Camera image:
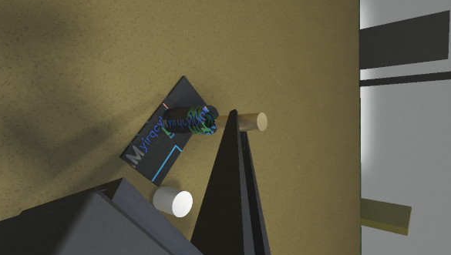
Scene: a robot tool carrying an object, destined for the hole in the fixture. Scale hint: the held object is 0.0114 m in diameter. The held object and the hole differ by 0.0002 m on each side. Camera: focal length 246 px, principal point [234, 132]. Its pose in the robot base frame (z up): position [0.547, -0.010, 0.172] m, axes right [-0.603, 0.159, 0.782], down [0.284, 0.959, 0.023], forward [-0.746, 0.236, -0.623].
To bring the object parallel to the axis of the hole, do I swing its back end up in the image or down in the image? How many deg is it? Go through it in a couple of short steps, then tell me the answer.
Leading end at [221, 123]
30 mm back along its center line: [255, 121]
If it were straight, that would be at [256, 123]
The difference has a component of 1.6 px up in the image
At about 1.59 px/mm, that's 1.6 / 1.59 = 1.0 mm
Its back end leans asin(1.0 / 30) = 2° that way, so its leading end points down in the image
Answer: 2° down

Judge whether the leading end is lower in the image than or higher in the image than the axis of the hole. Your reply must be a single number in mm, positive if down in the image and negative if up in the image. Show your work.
Leading end at [221, 123], hole at [209, 119]
Gap along the axis ≈ 9.3 mm
Pushed straight in, it lands at [211, 123]
Its miss has a component of 3.6 px down in the image
Scale that way ≈ 1.37 px/mm
Offset = 3.6 / 1.37 = 2.6 mm
Answer: 2.6

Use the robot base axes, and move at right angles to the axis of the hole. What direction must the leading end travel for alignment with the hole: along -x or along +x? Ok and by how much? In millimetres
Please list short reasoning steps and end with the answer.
Move down in the image ≈ -2.6 mm, along [0.25, 0.97, 0.00]
Move farther from the camera ≈ -1.8 mm, along [-0.97, 0.25, 0.00]
x: -2.6 × 0.25 + -1.8 × -0.97 = 1.1 mm
Answer: 1.1 mm +x

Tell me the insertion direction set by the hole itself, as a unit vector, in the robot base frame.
[0.00, 0.00, -1.00]

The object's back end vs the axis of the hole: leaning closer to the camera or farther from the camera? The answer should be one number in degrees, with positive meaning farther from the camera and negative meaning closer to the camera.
-2

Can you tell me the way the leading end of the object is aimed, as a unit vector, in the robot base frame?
[-0.02, 0.04, -1.00]

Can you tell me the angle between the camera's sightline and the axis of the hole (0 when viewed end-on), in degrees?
46

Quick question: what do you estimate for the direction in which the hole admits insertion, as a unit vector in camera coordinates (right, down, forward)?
[-0.78, -0.02, 0.62]

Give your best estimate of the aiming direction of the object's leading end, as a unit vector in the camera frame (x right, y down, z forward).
[-0.76, 0.01, 0.65]
